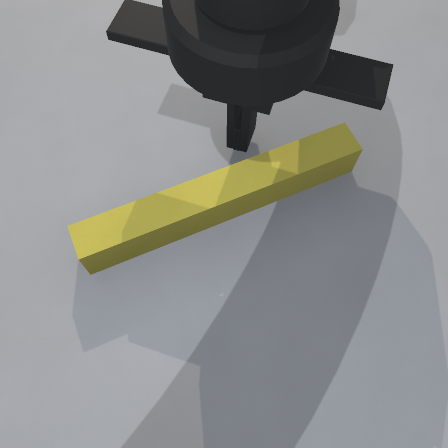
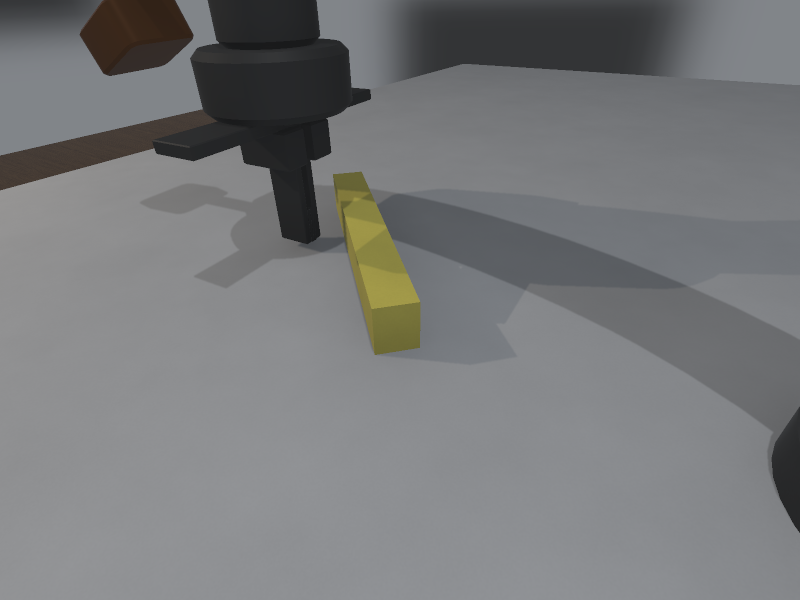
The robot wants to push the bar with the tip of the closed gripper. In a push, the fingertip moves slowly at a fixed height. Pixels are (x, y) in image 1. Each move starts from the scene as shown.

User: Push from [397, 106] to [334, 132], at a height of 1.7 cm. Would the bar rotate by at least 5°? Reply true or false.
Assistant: false

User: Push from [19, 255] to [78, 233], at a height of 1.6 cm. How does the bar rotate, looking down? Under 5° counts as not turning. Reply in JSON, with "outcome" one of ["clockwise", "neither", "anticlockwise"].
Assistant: {"outcome": "neither"}

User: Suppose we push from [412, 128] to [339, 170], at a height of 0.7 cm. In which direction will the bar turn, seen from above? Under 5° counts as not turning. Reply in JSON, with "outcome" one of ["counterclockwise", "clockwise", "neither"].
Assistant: {"outcome": "neither"}
